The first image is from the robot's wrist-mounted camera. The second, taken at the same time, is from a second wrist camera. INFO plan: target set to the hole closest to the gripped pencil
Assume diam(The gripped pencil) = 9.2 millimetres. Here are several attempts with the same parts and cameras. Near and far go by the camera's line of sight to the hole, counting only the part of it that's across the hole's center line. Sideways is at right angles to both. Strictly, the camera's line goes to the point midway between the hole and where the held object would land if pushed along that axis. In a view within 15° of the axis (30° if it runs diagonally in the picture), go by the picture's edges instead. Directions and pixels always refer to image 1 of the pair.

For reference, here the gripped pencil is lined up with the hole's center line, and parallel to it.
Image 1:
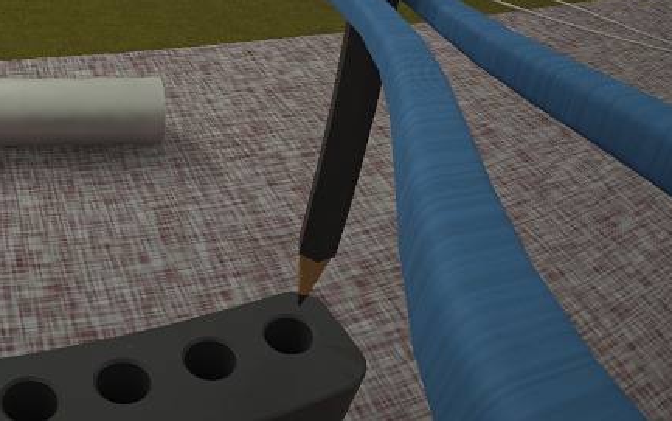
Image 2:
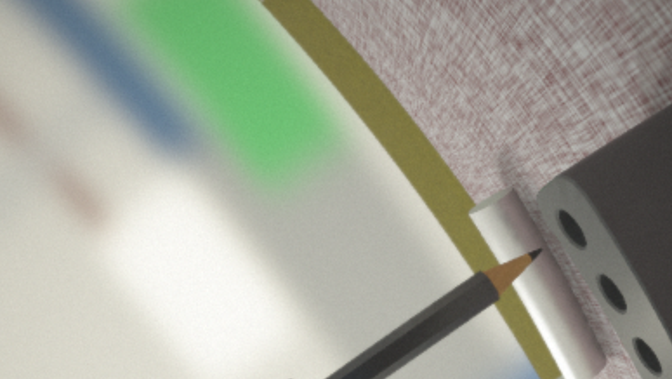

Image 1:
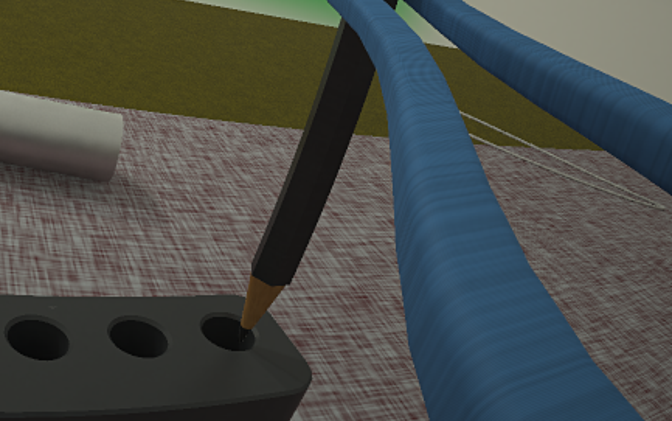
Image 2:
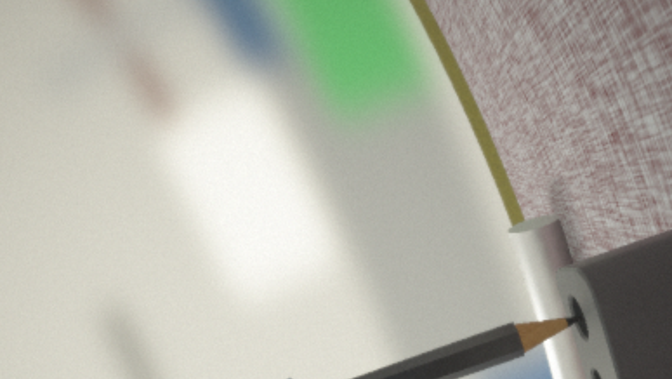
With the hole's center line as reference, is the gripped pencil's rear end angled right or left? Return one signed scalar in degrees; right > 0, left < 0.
1

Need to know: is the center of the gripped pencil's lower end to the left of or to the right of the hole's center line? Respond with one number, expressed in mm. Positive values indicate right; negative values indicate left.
2.7
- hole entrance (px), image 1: (229, 331)
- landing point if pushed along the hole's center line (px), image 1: (239, 341)

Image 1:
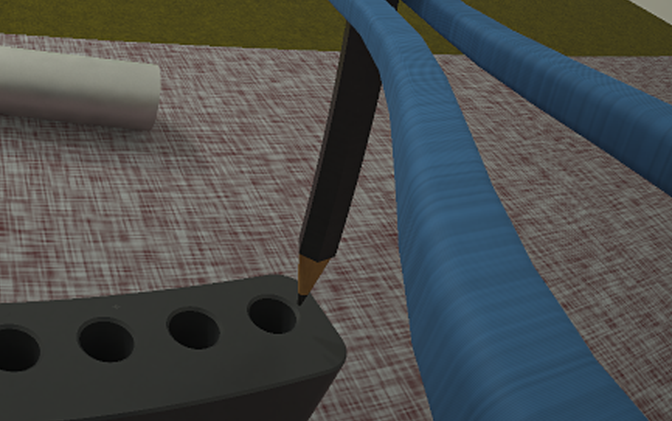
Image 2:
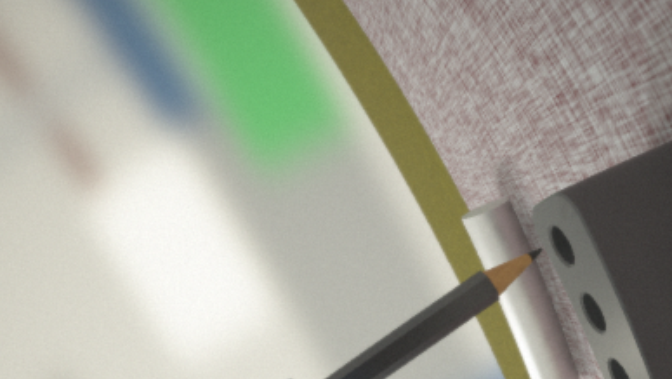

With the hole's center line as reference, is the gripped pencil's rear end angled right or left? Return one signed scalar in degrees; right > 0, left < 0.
-6

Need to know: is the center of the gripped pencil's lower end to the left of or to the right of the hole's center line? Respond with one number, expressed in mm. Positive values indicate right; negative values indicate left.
4.6
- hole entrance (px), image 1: (273, 313)
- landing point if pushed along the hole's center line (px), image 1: (288, 325)

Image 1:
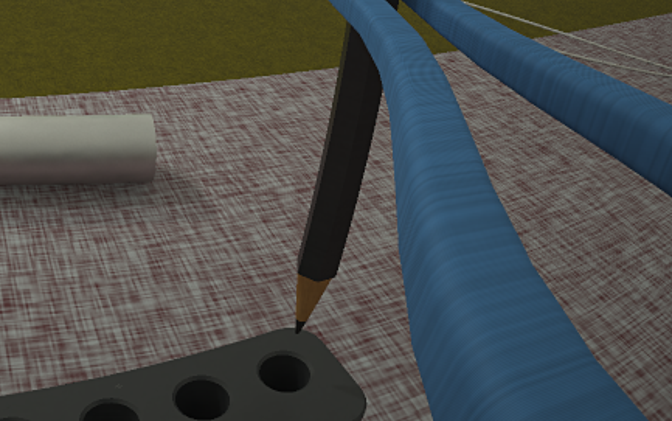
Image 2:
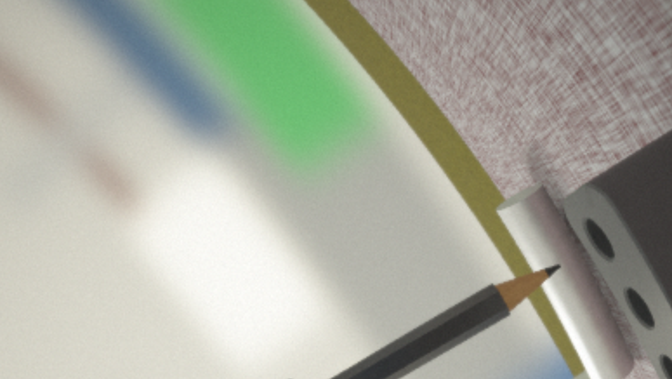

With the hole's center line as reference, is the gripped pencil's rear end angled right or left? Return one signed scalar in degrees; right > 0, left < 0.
1

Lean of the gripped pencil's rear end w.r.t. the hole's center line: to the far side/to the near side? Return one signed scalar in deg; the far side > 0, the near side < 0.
4

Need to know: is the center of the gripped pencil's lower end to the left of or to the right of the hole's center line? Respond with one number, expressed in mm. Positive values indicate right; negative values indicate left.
0.0
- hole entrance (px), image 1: (285, 371)
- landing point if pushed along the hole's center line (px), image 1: (285, 371)

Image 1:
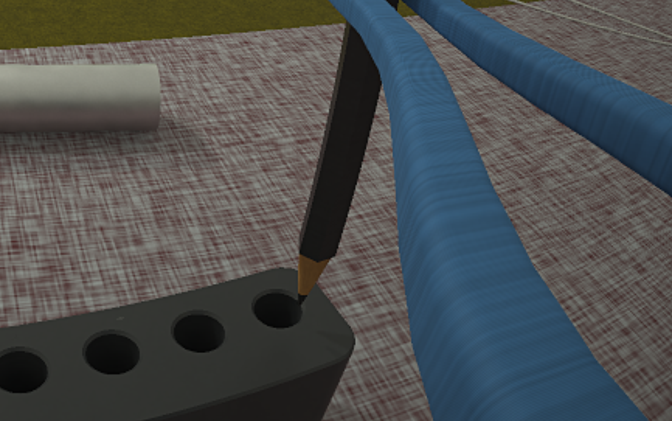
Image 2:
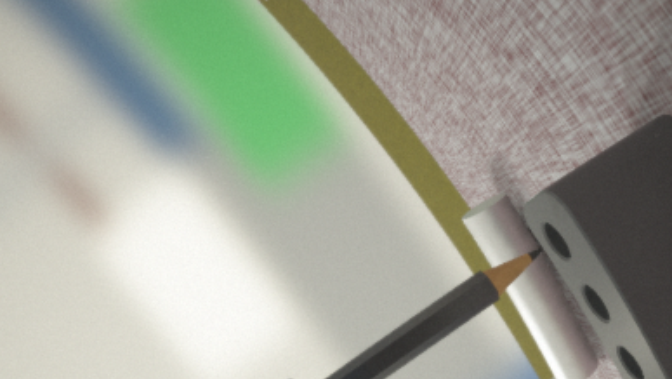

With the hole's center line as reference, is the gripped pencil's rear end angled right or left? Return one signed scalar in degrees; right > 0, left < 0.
0

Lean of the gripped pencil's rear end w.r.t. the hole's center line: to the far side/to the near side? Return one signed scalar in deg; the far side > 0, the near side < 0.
0

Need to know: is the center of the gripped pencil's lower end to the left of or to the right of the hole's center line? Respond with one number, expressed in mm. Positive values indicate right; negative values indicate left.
4.4
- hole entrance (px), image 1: (278, 308)
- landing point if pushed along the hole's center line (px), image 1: (293, 323)
